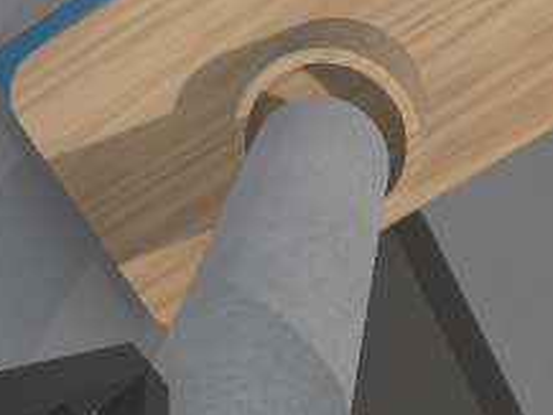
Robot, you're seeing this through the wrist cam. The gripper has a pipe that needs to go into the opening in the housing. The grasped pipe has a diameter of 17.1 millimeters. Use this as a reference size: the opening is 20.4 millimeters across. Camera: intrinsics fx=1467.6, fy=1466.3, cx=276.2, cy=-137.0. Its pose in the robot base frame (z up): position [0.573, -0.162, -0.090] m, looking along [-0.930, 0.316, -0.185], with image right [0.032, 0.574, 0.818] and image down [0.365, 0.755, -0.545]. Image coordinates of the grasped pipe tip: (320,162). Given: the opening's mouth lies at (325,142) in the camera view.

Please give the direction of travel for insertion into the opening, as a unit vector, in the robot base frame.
[-0.96, 0.29, 0.00]

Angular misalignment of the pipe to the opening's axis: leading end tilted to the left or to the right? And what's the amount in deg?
Left, 0.6°

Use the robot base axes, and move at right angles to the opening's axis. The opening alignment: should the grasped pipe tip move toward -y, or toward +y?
-y

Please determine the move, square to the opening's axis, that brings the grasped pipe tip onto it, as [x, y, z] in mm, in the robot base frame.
[-0.4, -1.4, 1.6]

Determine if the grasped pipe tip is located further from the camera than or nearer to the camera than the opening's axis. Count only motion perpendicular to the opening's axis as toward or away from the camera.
Further

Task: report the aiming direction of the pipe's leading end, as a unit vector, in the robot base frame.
[-0.96, 0.28, 0.00]

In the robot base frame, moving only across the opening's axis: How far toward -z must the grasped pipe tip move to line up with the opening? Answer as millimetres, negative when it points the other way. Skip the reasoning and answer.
-1.6
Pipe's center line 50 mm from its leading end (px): (264,349)
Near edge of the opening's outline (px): (350,67)
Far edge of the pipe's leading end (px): (299,224)
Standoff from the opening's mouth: 1.6 mm
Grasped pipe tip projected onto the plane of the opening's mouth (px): (321,158)
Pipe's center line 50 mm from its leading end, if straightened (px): (259,343)
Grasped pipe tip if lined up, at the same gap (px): (323,146)
